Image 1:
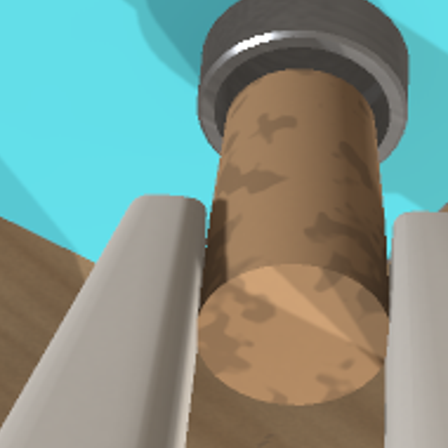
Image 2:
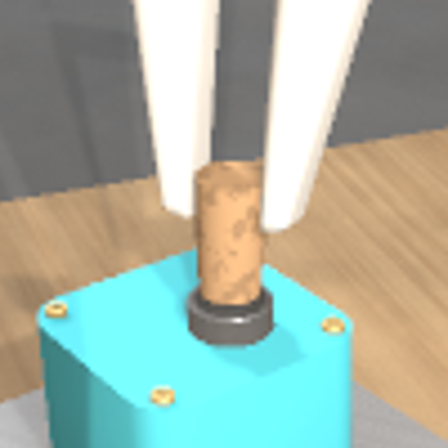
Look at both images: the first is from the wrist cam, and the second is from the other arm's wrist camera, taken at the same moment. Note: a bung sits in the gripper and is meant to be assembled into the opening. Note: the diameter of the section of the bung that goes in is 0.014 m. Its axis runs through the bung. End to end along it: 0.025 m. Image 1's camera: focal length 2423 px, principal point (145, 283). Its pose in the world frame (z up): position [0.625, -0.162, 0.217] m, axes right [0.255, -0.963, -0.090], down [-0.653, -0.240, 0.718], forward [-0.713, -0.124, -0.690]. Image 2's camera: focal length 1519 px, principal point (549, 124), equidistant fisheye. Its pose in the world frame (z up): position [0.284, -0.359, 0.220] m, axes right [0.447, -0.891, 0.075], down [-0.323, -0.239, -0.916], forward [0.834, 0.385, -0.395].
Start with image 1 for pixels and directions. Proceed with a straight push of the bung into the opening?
Not yet. Tilt the bung's tail end 3.2° further from the camera, pivoting on its tip. Then push it straight in.
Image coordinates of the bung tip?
(300, 128)
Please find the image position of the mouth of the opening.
(301, 114)
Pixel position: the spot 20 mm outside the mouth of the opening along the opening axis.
(290, 286)
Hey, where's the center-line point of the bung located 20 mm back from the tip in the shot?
(294, 292)
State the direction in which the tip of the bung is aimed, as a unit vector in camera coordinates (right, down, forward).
[0.07, -0.68, 0.73]
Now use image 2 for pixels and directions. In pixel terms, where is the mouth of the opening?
(230, 297)
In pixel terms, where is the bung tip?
(229, 290)
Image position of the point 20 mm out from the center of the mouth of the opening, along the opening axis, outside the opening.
(228, 208)
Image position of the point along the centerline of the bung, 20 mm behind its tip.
(232, 198)
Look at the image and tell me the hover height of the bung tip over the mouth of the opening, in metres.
0.0017 m
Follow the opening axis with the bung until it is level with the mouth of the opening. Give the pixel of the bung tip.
(229, 297)
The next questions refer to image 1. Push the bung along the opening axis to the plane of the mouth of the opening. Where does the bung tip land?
(301, 114)
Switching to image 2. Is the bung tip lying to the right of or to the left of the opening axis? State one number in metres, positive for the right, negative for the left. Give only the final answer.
0.0000
